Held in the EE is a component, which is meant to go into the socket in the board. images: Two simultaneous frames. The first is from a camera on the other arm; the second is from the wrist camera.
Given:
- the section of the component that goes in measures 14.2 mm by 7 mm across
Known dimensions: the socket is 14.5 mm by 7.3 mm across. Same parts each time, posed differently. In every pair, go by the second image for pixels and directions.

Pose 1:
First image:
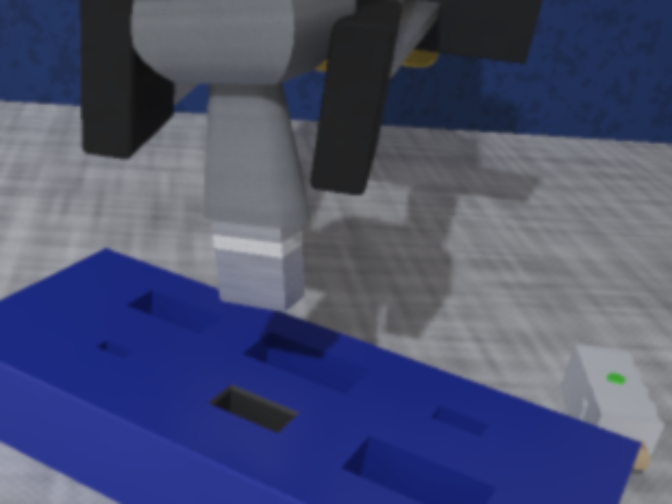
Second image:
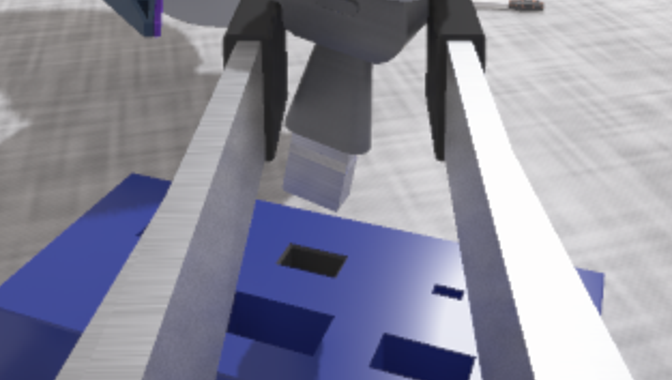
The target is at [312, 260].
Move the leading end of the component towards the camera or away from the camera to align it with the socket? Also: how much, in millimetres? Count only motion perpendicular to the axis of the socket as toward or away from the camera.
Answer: away, 4.7 mm
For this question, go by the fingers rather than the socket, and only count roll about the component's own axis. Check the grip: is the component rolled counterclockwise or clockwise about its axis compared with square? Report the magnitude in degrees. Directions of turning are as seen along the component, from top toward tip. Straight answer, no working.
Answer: clockwise, 21 degrees
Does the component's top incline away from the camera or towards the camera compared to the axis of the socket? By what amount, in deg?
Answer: towards, 3 degrees
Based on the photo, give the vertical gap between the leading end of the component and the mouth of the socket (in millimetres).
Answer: 21.2 mm

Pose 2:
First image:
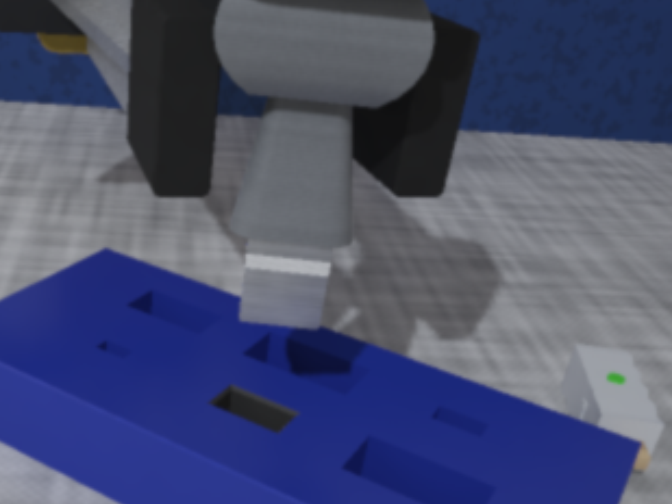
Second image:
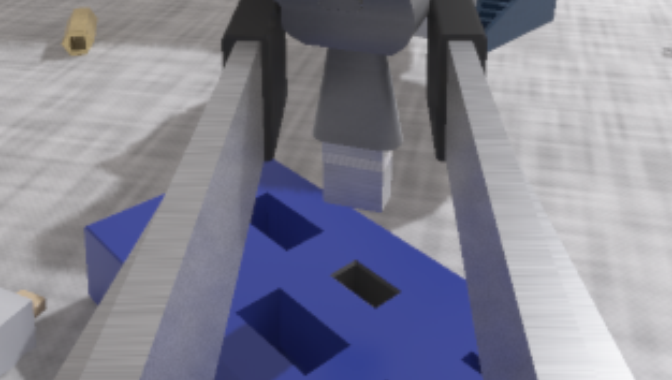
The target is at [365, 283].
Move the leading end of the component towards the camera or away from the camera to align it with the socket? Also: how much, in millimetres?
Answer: towards, 1.5 mm
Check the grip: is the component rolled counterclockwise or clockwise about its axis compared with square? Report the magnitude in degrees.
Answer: clockwise, 18 degrees
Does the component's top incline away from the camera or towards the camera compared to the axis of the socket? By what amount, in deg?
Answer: towards, 1 degree
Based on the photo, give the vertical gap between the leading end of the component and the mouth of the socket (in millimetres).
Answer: 20.9 mm

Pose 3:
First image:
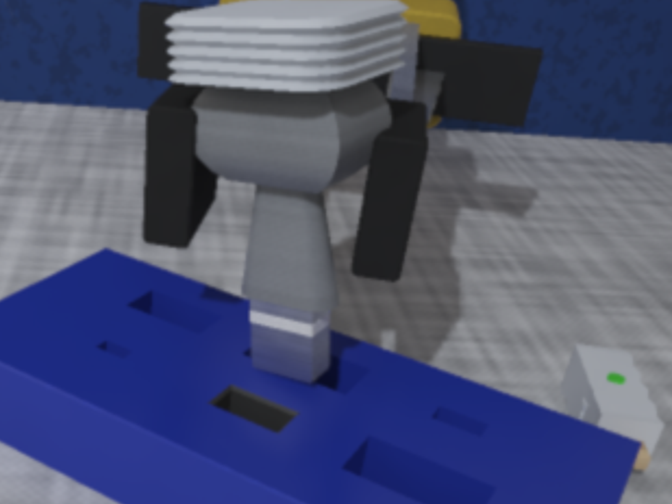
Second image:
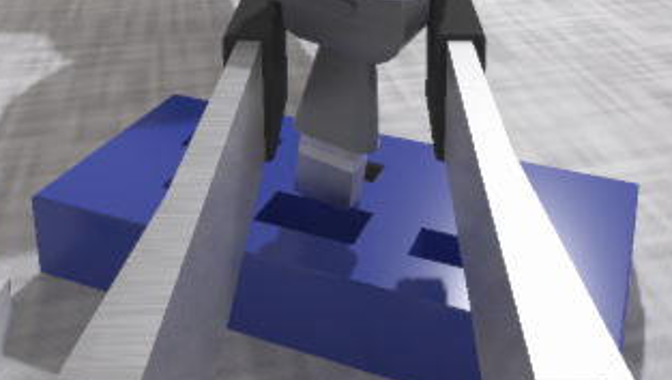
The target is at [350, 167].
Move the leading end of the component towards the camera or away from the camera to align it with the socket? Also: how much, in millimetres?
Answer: away, 13.8 mm
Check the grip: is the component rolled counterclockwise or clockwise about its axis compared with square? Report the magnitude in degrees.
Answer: clockwise, 24 degrees
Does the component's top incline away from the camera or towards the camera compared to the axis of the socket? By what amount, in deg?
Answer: towards, 3 degrees
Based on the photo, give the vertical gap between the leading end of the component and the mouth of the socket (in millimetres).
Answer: 1.6 mm

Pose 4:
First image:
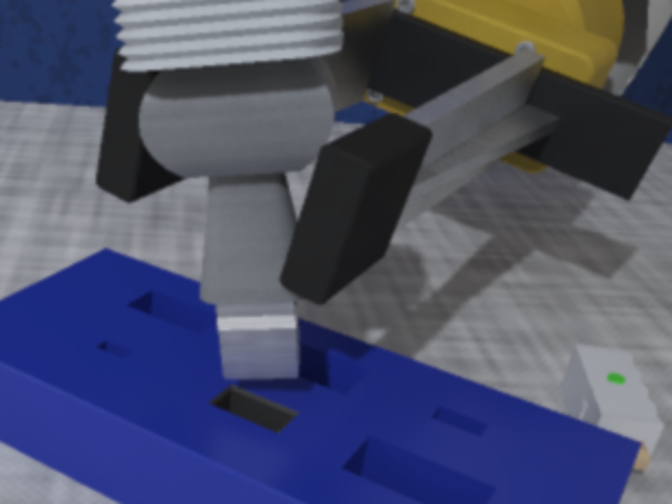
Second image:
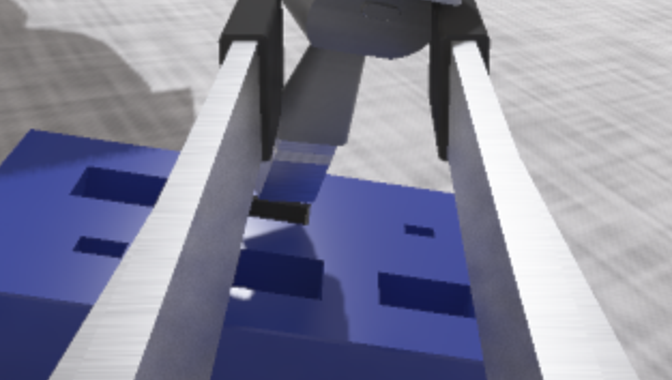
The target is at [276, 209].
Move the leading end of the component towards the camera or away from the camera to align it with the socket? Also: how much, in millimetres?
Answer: away, 3.1 mm
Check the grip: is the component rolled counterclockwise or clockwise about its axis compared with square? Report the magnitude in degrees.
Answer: counterclockwise, 25 degrees
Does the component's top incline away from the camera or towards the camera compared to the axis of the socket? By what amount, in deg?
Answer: 0 degrees
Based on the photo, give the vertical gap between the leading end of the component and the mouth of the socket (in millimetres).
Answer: 6.8 mm
